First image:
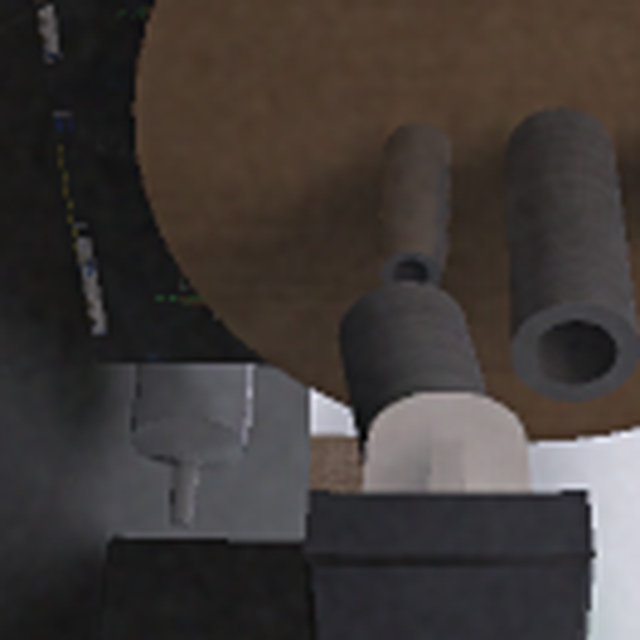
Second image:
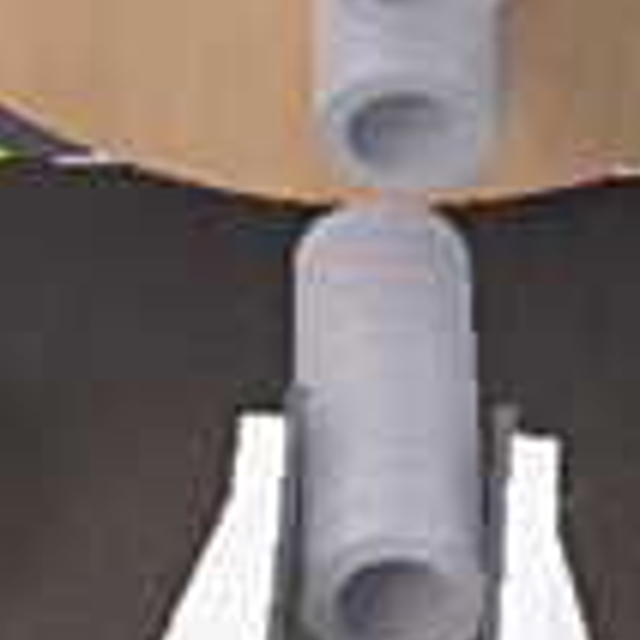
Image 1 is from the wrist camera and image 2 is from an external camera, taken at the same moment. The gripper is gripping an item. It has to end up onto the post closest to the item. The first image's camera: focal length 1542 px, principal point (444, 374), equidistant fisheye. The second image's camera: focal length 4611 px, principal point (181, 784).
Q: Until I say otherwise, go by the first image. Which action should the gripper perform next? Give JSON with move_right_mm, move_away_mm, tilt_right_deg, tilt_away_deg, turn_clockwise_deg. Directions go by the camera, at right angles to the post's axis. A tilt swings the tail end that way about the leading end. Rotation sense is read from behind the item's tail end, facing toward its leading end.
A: {"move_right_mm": 0.8, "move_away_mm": 0.8, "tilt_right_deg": -11, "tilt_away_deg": 0, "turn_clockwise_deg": 0}
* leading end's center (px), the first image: (401, 331)
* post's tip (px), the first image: (411, 274)
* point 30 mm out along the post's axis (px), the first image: (402, 436)
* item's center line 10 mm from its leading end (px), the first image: (414, 386)
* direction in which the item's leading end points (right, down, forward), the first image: [-0.18, -0.65, 0.74]
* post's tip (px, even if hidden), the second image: (390, 155)
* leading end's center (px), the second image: (381, 265)
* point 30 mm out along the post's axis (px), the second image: (392, 416)
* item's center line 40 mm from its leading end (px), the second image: (393, 569)
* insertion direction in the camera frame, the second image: [0.02, -0.83, 0.55]
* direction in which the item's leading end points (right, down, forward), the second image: [0.00, -0.71, 0.70]
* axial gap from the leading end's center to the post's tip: 12.4 mm
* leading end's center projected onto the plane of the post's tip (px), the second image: (381, 160)
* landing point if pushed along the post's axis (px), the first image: (404, 269)
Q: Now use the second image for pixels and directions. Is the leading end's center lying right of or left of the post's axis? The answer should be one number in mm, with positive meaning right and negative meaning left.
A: -0.9
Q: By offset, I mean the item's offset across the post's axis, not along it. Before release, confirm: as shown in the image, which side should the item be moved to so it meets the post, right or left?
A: Right
